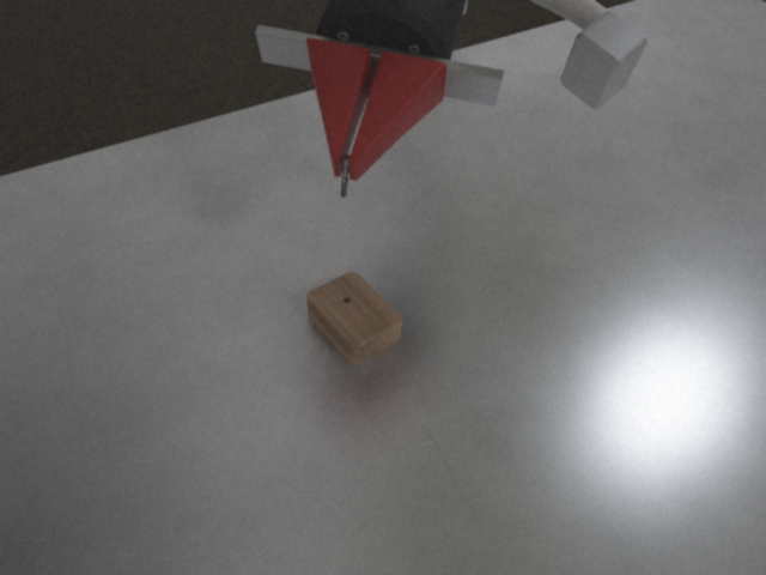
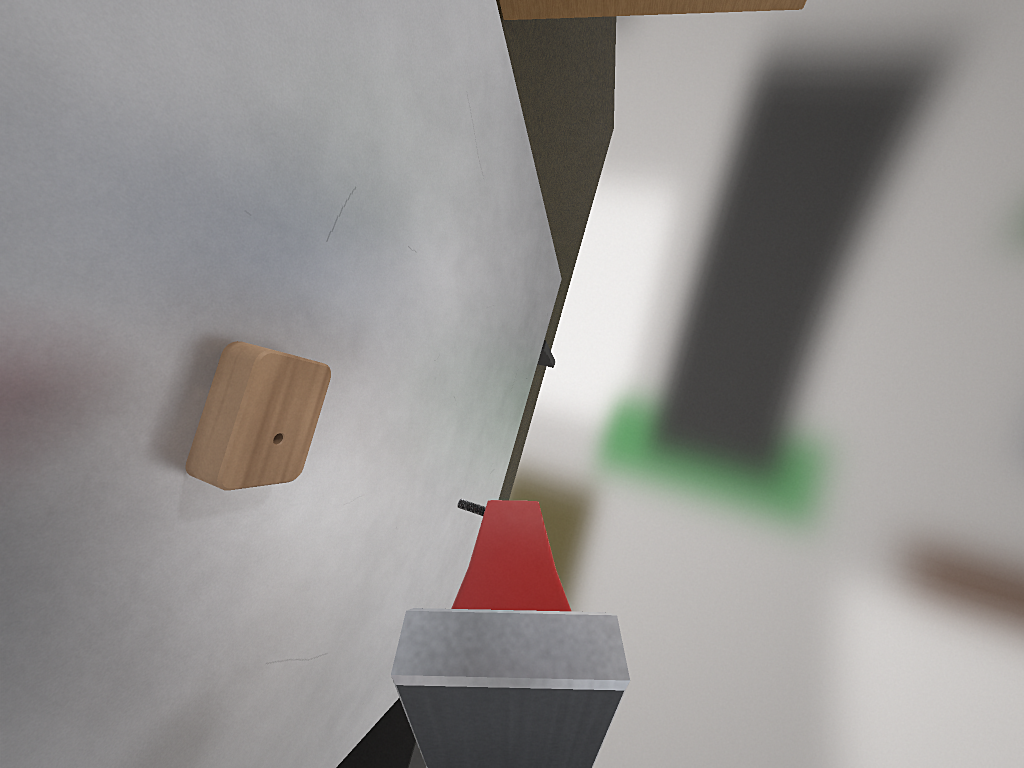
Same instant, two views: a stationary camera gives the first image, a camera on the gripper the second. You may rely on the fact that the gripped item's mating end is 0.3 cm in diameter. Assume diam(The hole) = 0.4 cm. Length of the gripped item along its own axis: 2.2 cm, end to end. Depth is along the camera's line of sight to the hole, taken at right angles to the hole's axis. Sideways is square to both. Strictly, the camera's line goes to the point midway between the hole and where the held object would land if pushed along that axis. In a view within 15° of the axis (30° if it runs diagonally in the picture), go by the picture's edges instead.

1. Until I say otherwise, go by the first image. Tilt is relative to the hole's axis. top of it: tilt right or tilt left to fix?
left
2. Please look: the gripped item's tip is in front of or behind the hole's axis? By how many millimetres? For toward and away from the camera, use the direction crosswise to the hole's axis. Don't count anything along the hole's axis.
0.7 mm in front
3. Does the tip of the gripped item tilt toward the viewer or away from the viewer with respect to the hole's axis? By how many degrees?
0°
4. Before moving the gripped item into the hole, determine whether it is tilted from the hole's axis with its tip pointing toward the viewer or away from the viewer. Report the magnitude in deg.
0°
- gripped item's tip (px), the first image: (343, 195)
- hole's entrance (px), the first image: (346, 299)
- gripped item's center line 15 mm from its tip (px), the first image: (345, 169)
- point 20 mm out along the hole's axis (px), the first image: (346, 274)
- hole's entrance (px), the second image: (279, 439)
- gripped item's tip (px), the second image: (459, 503)
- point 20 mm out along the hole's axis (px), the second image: (322, 454)
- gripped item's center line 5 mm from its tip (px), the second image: (473, 508)
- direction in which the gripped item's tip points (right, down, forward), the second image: [-0.92, -0.19, 0.33]
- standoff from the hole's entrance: 72.6 mm
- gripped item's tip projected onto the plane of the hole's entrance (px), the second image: (282, 439)
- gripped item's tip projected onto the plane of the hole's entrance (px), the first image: (343, 300)
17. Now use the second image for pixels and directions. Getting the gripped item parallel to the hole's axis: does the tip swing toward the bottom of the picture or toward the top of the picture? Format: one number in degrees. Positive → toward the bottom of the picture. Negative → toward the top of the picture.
-1
